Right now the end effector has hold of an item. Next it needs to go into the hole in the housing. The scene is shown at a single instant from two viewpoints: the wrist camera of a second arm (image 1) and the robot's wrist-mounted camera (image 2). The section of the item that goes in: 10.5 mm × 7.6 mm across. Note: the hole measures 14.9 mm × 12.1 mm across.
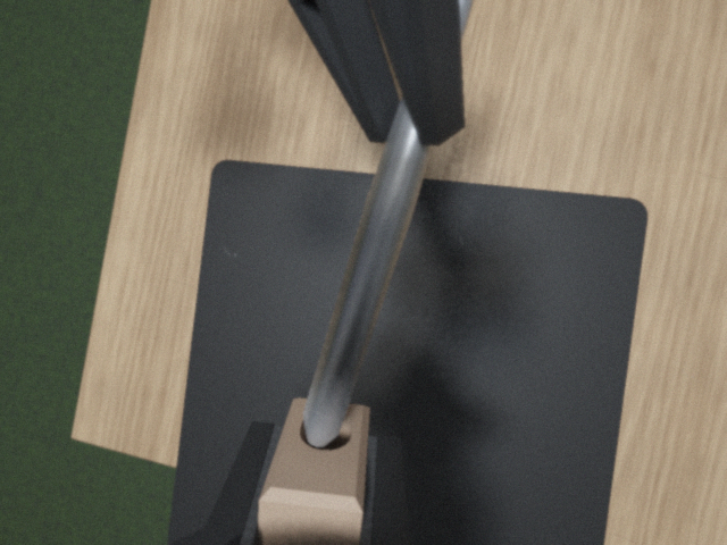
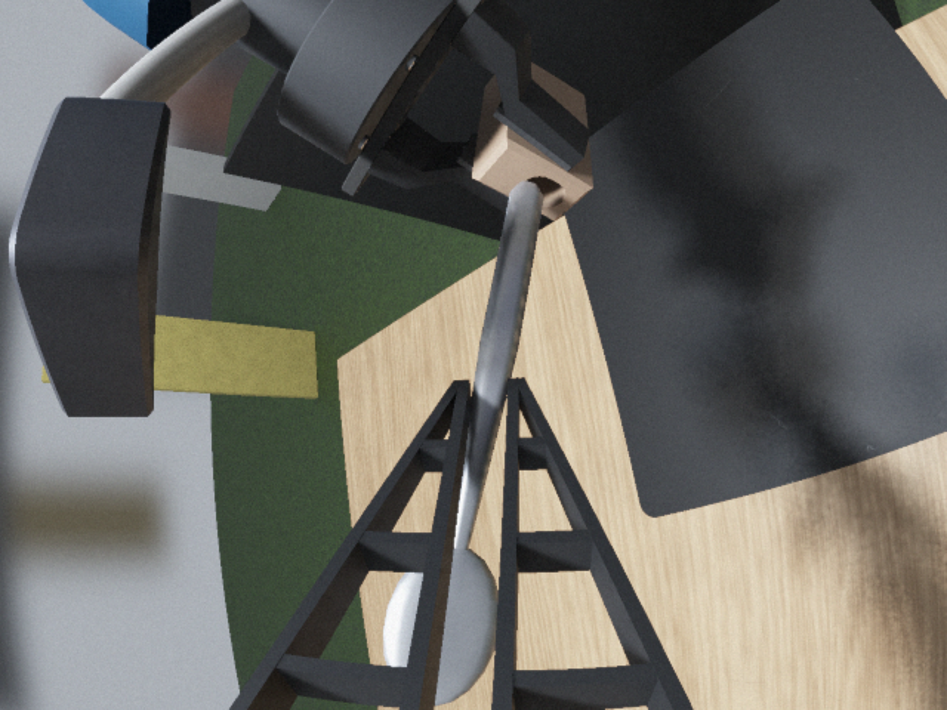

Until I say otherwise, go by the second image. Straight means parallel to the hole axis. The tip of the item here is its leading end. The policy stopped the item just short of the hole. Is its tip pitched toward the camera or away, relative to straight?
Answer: Its tip is pitched toward the camera.
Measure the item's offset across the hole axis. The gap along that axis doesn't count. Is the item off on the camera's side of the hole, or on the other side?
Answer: the camera's side
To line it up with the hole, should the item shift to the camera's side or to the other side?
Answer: the other side
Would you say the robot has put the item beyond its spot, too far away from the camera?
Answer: No
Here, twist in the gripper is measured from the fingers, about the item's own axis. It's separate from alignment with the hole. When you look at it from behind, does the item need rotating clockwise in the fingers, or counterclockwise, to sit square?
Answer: counterclockwise
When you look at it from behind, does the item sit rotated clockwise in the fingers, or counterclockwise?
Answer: clockwise
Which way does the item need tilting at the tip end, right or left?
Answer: Left
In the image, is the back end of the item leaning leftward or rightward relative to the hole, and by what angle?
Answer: Leftward, 6.5°
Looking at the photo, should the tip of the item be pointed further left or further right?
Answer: It should be pointed further left.
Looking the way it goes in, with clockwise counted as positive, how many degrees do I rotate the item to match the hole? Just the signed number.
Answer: +19.6
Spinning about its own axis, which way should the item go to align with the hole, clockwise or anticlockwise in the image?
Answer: It should go clockwise.
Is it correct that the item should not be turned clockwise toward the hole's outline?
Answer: No
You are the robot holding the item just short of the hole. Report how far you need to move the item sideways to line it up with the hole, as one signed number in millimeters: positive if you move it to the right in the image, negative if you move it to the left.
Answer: +4.7 mm
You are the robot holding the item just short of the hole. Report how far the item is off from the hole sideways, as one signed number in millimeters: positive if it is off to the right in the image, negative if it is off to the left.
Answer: -4.7 mm
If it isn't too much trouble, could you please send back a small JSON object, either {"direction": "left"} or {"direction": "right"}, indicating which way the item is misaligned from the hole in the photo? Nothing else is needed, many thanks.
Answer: {"direction": "left"}
